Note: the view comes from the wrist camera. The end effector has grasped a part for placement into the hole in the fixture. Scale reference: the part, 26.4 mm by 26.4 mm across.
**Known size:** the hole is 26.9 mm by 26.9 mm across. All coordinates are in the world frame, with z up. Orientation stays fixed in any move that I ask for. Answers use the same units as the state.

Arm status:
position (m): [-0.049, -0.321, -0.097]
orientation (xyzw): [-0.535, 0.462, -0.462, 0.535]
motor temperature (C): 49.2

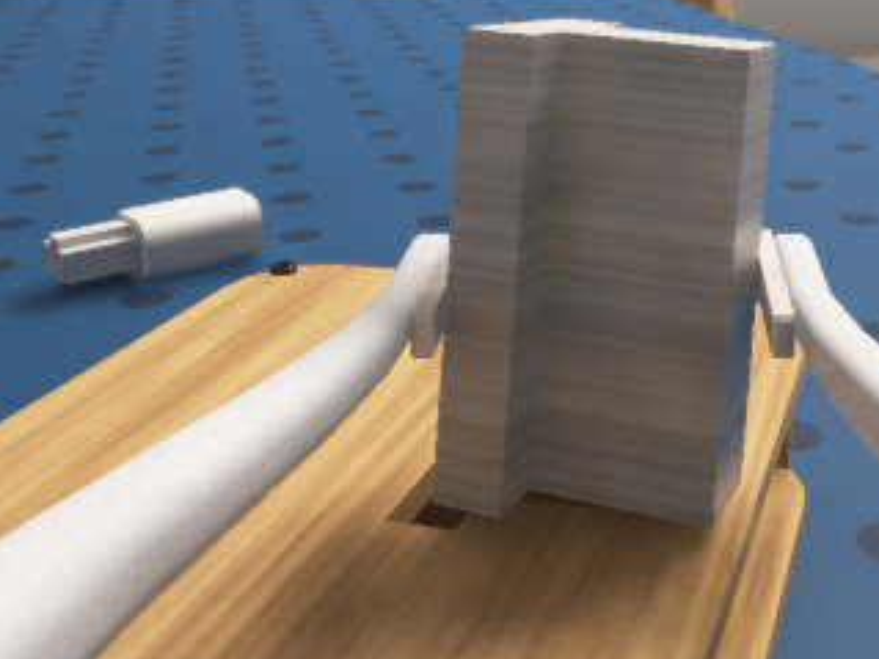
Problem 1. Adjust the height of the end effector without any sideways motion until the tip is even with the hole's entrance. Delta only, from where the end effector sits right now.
[0.000, 0.000, -0.001]
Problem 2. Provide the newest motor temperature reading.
49.2 C
